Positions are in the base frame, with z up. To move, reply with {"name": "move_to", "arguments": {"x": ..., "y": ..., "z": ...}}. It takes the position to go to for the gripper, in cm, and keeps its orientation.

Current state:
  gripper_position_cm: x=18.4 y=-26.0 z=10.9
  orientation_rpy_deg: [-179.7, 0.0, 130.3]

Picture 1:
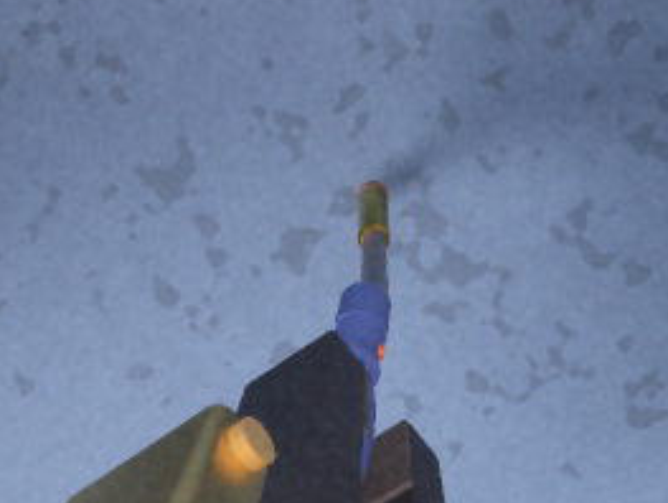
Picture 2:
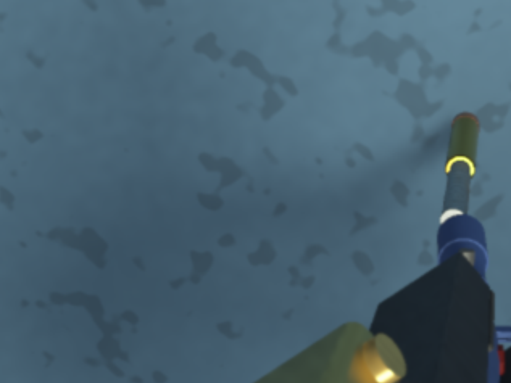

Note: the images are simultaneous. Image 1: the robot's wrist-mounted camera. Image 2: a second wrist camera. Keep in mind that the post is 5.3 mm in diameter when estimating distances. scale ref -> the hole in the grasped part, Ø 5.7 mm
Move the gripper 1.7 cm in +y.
{"name": "move_to", "arguments": {"x": 18.4, "y": -24.3, "z": 10.9}}
